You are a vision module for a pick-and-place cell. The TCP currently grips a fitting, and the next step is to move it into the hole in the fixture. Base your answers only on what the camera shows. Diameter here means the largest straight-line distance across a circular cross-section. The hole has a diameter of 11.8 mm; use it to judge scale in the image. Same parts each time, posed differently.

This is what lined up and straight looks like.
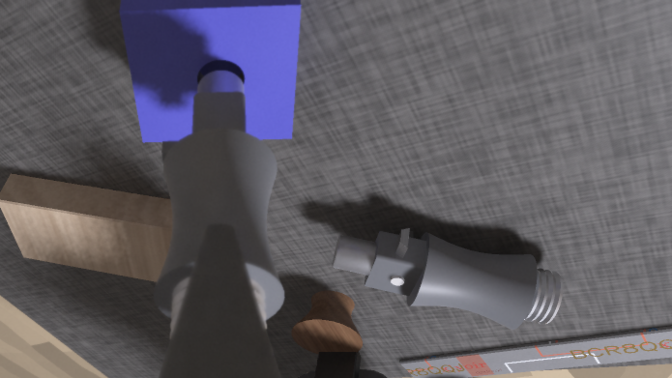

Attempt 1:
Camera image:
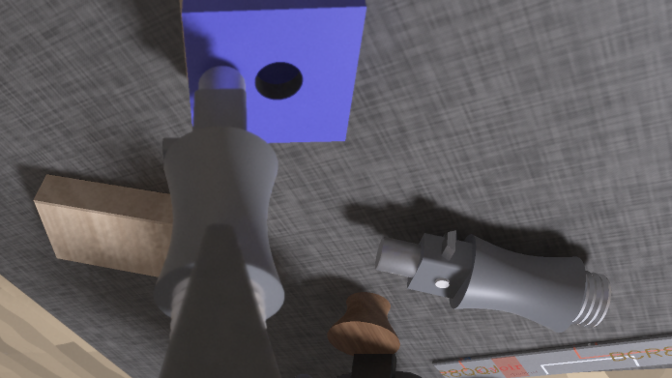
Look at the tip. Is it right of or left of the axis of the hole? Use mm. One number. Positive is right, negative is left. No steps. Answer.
-13.7
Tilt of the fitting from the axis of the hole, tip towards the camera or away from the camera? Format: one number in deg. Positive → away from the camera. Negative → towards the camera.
-1
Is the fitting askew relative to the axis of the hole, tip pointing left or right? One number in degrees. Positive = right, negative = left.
0
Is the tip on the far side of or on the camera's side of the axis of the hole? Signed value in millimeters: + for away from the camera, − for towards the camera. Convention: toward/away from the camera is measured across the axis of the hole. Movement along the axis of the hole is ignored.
-1.5
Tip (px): (222, 83)
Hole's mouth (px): (278, 81)

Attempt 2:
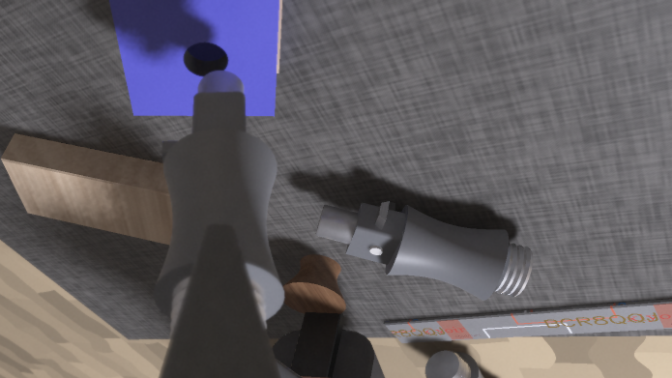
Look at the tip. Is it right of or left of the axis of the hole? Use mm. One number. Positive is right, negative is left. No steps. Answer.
4.3
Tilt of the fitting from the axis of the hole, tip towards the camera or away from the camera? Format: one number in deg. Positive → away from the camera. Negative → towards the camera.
5
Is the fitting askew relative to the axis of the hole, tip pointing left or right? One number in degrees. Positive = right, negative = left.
-2
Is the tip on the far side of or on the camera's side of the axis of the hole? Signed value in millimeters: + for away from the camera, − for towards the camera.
-4.4
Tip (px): (220, 88)
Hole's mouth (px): (205, 60)

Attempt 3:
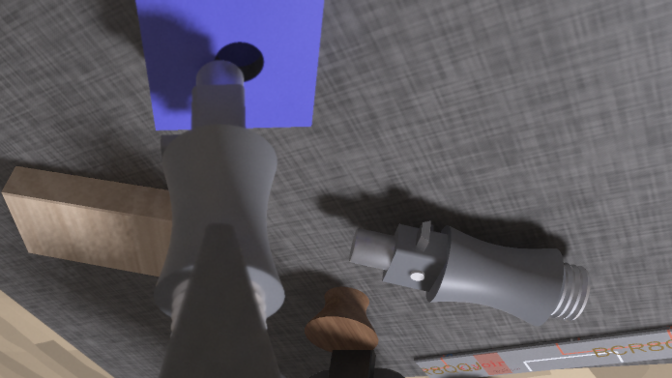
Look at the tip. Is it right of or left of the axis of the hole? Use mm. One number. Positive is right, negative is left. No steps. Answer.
-4.6
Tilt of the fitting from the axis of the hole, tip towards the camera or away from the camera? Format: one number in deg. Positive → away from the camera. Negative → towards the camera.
-3
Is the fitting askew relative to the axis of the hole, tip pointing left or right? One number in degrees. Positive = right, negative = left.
0
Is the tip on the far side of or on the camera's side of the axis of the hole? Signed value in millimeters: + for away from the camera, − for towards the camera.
4.0
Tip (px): (219, 77)
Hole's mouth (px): (239, 62)
